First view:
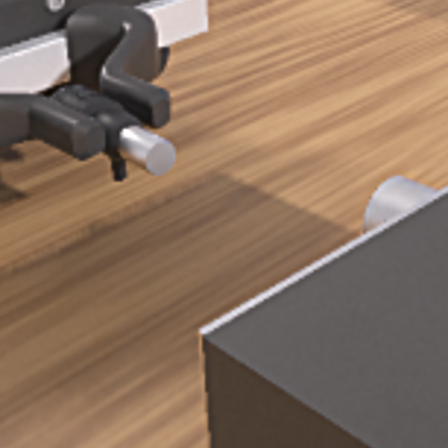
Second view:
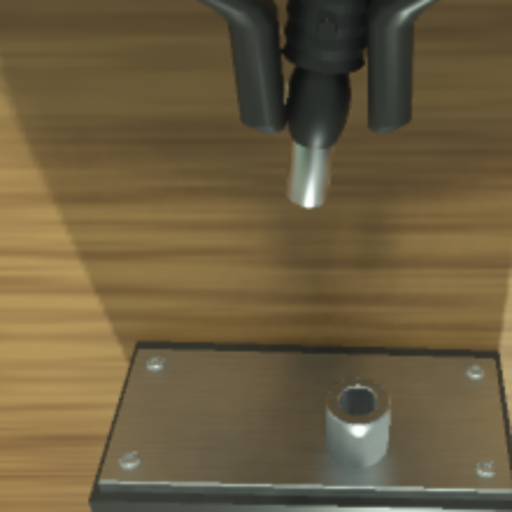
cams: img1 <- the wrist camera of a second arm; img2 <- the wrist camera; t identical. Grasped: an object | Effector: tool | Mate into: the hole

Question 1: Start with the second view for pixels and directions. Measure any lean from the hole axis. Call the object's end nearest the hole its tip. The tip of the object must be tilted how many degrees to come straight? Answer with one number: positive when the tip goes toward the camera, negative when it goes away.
-3°
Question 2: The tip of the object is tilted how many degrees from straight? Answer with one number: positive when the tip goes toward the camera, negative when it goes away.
+3°
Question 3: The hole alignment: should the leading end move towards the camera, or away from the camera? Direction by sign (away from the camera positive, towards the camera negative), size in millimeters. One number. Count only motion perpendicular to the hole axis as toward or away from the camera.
-3.2
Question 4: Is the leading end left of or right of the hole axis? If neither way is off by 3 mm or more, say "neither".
left
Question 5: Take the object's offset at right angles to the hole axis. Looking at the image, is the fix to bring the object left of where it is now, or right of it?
The fix is to bring it right.
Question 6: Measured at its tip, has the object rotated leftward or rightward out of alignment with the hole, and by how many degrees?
Leftward, 7°
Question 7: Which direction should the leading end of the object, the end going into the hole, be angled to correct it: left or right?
right
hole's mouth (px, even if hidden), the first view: (387,213)
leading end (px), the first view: (161,158)
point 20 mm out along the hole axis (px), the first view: (303,176)
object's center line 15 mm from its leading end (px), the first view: (124,138)
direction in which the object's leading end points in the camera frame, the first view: [0.59, 0.26, -0.77]
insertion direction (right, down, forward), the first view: [0.69, 0.28, -0.67]
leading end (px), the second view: (306,195)
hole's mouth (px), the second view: (358,400)
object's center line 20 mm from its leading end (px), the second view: (319,89)
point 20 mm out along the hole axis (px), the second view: (360,333)
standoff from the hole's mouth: 50.6 mm
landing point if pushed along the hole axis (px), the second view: (311,389)
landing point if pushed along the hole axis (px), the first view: (348,249)
